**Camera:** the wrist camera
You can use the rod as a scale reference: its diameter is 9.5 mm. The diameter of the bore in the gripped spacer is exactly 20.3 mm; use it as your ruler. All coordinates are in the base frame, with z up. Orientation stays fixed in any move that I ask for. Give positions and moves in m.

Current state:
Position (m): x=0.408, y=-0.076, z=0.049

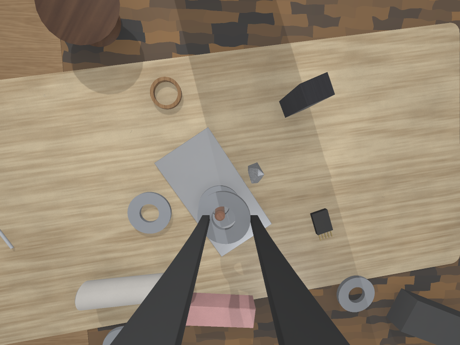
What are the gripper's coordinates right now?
x=0.408, y=-0.076, z=0.049
